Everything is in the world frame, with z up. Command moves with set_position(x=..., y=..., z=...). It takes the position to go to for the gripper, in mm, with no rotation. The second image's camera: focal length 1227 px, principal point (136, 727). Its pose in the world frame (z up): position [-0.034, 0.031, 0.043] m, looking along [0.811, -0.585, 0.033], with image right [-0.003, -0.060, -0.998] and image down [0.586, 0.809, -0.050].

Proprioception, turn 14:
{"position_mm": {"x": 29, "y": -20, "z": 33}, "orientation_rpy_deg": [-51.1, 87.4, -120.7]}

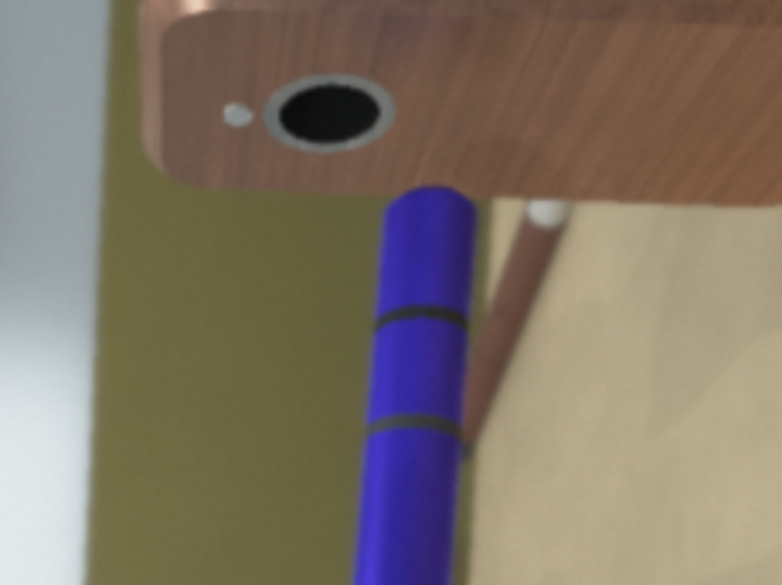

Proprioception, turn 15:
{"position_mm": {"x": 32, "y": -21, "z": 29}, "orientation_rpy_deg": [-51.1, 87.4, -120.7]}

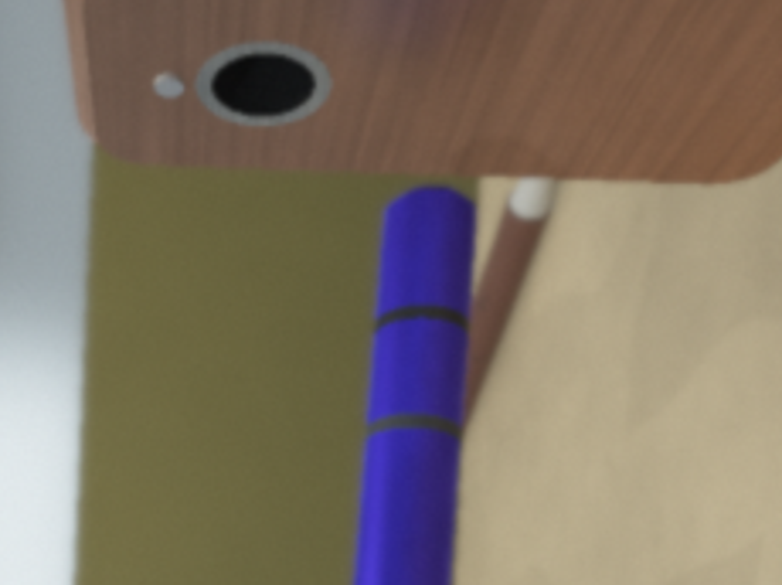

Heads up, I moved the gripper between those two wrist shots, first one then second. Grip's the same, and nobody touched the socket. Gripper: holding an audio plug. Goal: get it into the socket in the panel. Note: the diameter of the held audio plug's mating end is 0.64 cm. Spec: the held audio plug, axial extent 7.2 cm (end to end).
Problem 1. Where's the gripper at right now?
{"x": 32, "y": -21, "z": 29}
